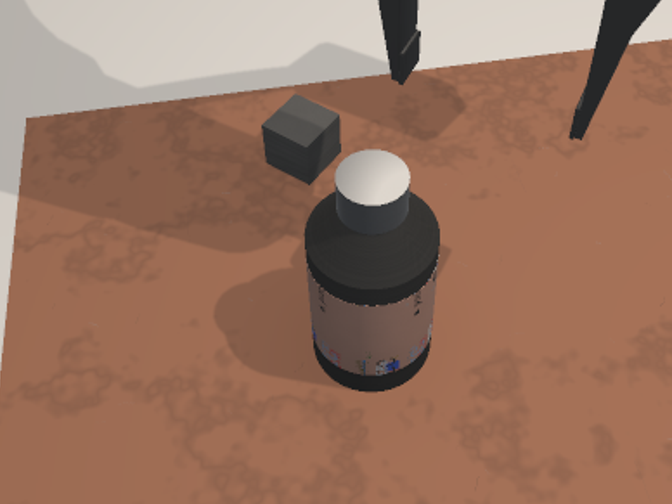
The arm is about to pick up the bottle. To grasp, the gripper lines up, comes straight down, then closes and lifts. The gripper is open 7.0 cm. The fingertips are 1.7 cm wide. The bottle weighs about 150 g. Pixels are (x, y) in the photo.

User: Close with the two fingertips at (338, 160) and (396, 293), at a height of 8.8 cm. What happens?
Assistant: It's held firmly, and lifts cleanly.
